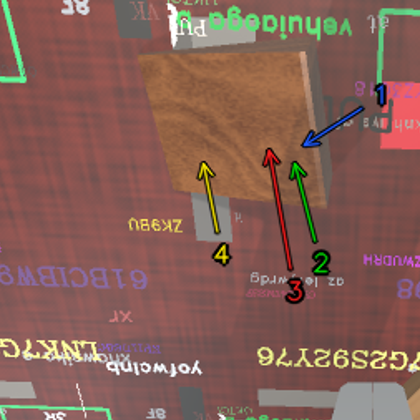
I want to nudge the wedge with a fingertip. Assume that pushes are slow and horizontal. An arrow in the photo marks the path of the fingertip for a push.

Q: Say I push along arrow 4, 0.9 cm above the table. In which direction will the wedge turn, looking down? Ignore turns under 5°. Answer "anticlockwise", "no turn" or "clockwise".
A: clockwise

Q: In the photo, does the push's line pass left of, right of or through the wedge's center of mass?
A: Left of it

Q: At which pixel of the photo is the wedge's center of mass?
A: (259, 122)

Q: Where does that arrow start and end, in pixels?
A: From (217, 232) to (203, 163)
